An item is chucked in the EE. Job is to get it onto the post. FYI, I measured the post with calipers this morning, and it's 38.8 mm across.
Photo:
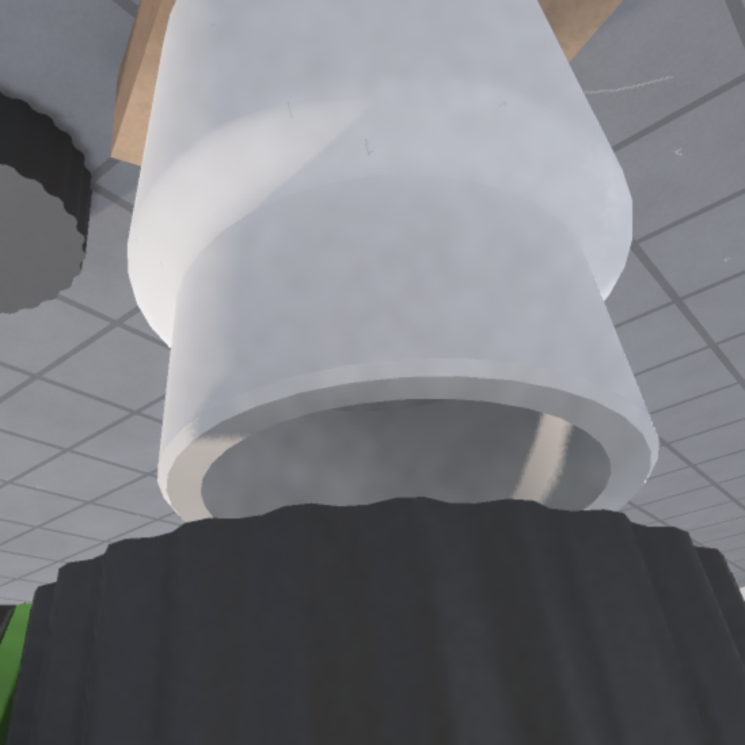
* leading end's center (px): x=366, y=623
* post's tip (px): x=398, y=496
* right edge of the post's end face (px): x=643, y=483
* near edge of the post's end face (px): x=392, y=378
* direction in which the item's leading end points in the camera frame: [-0.01, -0.76, 0.66]
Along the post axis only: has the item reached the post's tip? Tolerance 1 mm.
no
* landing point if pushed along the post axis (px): x=355, y=492
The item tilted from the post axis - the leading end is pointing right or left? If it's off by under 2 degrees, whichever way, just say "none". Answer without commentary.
none
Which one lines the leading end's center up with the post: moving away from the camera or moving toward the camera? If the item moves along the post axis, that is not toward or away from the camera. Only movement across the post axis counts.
away
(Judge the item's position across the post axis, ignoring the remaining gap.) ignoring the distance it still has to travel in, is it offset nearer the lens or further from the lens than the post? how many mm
nearer the lens, 1.5 mm
